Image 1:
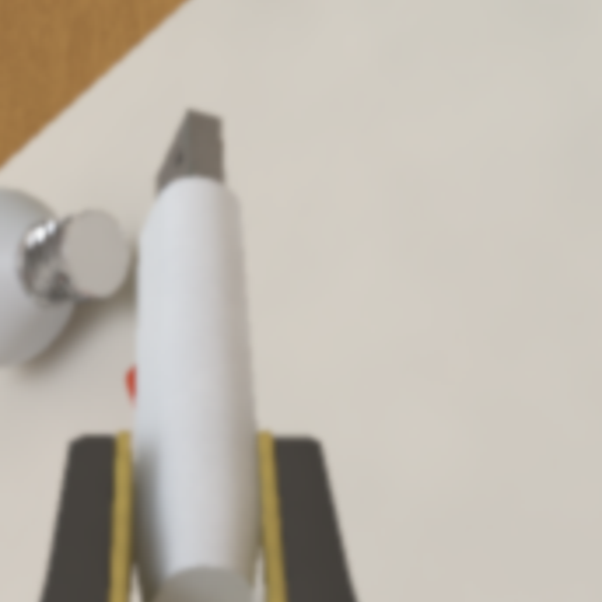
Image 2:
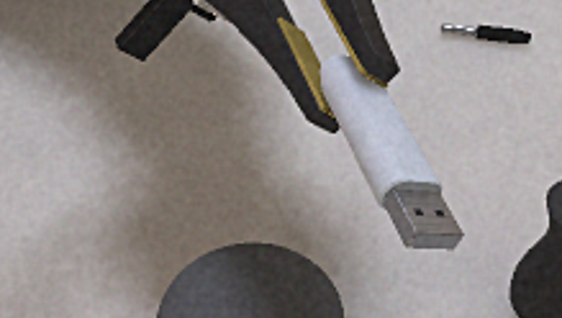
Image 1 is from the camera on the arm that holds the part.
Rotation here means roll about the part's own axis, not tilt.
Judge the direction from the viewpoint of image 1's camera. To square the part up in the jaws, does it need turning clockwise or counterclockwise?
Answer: counterclockwise

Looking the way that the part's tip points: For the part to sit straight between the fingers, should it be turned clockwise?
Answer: no

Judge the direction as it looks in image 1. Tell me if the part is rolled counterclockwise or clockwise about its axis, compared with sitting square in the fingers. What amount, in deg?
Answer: 21° clockwise

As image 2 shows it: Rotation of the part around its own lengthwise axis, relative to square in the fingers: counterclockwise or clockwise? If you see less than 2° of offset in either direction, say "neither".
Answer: counterclockwise
